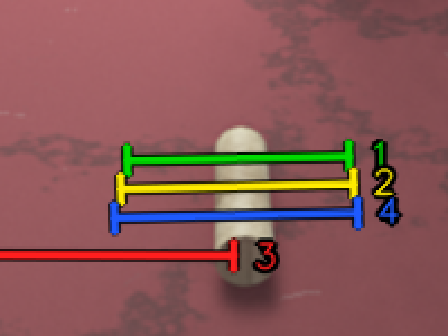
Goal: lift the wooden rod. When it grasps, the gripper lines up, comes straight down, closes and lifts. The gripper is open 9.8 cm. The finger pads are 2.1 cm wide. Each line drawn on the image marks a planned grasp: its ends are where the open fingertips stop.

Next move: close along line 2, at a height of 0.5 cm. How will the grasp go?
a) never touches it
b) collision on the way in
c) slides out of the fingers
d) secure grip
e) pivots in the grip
d
